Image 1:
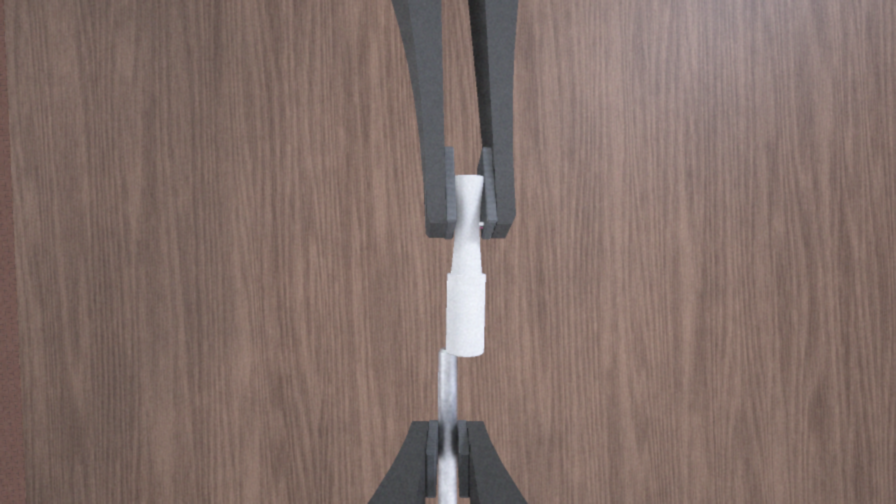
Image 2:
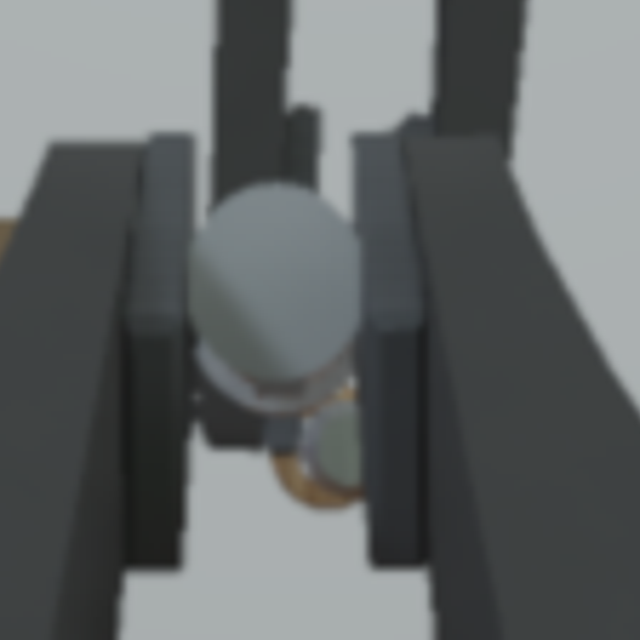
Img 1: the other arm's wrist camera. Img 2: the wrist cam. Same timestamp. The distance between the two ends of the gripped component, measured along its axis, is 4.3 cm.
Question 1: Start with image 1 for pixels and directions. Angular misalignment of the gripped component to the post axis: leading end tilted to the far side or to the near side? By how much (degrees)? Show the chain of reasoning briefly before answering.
If it were straight, the gripped component would be seen about 76° from end-on
It's seen about 76° from end-on
Its rear end leans 76 - 76 = 0°
Final answer: 0°
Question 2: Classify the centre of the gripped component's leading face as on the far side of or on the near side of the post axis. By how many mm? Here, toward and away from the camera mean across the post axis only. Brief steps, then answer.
Leading end at x=464, y=352, post at x=448, y=348
Gap along the axis ≈ 0.6 mm
Pushed straight on, it lands at x=464, y=354
Its miss has a component of 5.9 px to the near side
Scale that way ≈ 0.98 px/mm
Offset = 5.9 / 0.98 = 6.0 mm
Final answer: near side, 6.0 mm
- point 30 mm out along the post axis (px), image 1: x=448, y=234
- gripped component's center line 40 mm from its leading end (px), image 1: x=468, y=191
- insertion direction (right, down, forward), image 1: [0.00, 1.00, 0.05]
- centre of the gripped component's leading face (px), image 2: x=284, y=325
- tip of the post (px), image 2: x=350, y=448
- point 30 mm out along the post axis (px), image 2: x=369, y=450
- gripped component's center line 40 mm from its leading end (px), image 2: x=277, y=285
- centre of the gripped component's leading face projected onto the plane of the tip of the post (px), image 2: x=284, y=325
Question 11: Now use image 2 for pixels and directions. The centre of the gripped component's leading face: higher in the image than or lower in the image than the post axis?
higher
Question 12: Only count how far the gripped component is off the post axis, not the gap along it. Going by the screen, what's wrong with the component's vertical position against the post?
It's high
